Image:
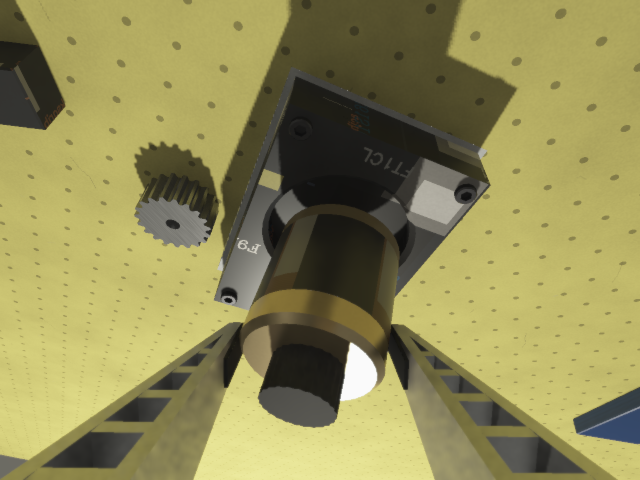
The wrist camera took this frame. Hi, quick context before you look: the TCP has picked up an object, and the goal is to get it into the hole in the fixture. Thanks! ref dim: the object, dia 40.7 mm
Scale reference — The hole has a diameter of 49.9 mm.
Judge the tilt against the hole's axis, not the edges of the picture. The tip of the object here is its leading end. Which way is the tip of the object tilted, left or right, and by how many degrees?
Right, 9 degrees
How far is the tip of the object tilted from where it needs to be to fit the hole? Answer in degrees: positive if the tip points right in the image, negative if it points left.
+9°
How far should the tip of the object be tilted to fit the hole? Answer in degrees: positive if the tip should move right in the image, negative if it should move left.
-9°
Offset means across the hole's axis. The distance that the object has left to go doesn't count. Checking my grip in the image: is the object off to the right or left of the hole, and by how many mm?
Right, 0.9 mm
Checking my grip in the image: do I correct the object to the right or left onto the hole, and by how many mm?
Left, 0.9 mm
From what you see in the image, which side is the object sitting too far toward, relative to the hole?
The right
